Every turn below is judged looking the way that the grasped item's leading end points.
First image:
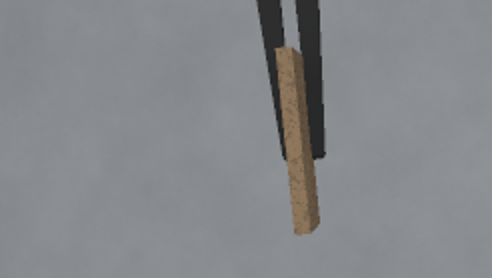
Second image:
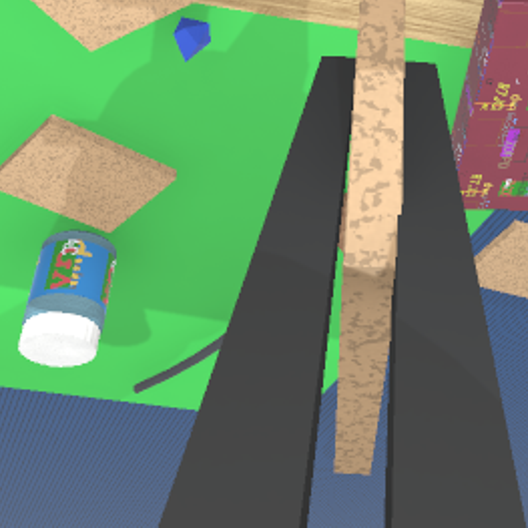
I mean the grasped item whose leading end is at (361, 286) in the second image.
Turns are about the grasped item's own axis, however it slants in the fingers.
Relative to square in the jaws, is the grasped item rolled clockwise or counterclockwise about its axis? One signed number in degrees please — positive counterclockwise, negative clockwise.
1
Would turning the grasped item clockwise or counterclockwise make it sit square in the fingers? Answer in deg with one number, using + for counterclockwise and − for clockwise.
-1
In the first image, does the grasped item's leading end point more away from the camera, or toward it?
Toward
